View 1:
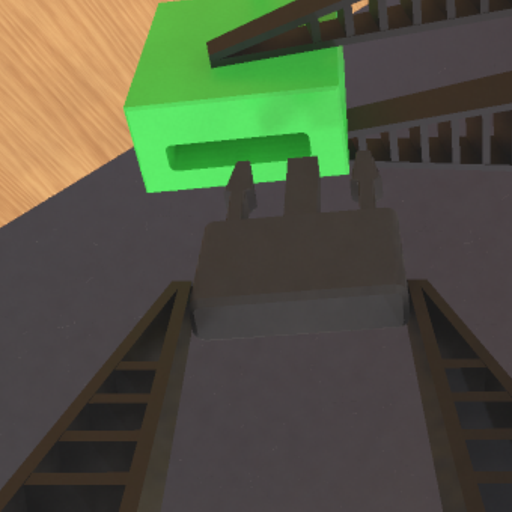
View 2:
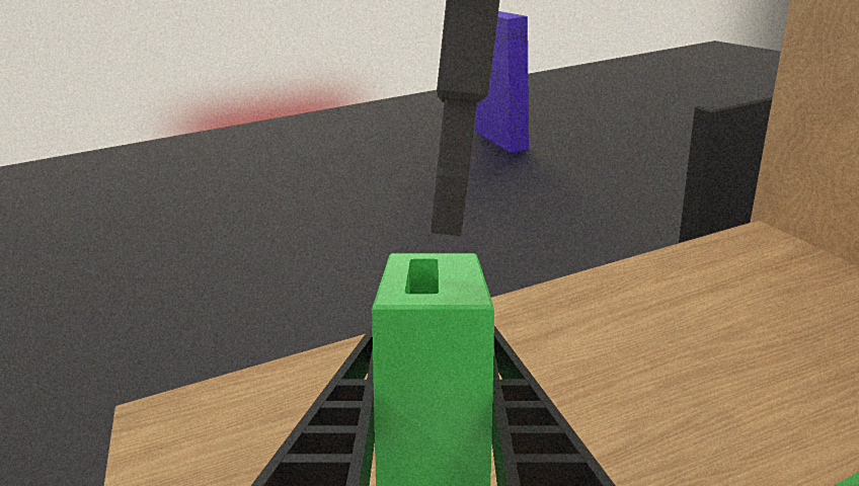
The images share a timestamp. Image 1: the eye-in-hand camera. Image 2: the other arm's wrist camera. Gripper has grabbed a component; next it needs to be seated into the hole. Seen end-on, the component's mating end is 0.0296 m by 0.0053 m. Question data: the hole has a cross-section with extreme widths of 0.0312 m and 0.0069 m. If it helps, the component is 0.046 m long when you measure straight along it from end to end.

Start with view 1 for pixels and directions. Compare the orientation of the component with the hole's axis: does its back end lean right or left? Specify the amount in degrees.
1° left
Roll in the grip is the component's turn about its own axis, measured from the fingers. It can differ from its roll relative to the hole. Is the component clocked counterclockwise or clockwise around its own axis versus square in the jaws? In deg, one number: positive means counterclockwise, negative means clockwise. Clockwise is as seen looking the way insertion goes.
+6
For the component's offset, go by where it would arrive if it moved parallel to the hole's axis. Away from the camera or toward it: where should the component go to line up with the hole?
Away from it
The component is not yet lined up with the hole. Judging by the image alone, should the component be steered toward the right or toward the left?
Toward the left
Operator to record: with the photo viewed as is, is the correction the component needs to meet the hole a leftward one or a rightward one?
Leftward
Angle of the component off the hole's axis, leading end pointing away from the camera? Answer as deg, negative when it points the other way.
+6
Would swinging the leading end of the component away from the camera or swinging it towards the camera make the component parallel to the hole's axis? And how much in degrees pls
6° towards
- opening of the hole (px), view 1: [238, 152]
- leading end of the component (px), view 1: [304, 167]
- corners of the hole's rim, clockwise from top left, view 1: [164, 146], [308, 131], [312, 158], [170, 171]
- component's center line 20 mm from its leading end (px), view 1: [302, 223]
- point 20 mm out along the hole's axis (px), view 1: [230, 210]
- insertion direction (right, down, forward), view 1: [0.03, -0.57, 0.82]
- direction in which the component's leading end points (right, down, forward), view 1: [0.04, -0.48, 0.88]
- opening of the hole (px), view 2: [423, 274]
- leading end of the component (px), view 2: [445, 221]
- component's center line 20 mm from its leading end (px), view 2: [457, 115]
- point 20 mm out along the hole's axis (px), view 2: [422, 184]
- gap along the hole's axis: 14 mm
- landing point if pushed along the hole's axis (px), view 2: [445, 293]
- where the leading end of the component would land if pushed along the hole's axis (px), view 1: [305, 127]
